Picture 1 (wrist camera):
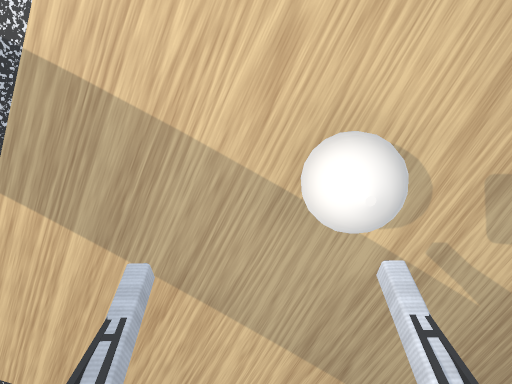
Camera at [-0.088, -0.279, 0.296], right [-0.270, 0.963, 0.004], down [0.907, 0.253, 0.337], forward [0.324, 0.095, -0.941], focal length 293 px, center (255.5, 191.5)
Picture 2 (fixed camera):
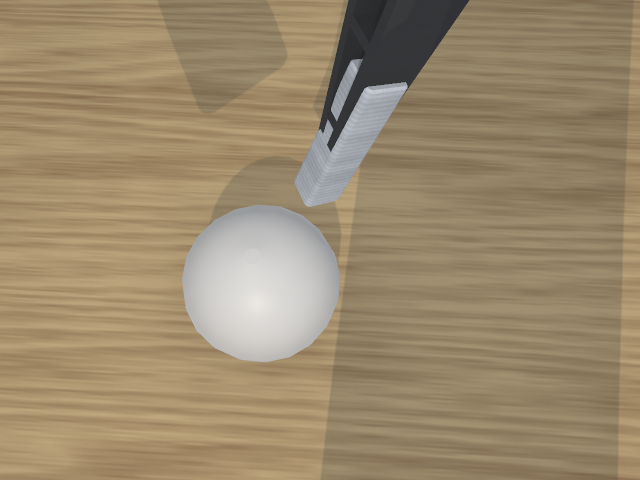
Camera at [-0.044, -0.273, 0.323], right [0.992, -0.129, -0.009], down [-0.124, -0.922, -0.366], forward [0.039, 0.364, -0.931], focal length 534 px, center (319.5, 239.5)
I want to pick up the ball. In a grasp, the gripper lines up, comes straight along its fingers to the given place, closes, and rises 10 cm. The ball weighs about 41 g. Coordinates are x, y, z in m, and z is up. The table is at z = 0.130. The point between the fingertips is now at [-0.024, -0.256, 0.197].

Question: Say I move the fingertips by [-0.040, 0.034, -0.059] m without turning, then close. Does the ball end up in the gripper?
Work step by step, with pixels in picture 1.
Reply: Open fingertips: [261, 161] and [422, 159]
Their height above the table: 0.008 m
Way in: clear.
The fingers overlap it by 0.045 m from their tips.
Width at the pads: 0.050 m
Once gripped, the pads press on it head-on.
Weight: about 41 g
Center of mass: [351, 182]
The pads can hold that.
Answer: Yes.
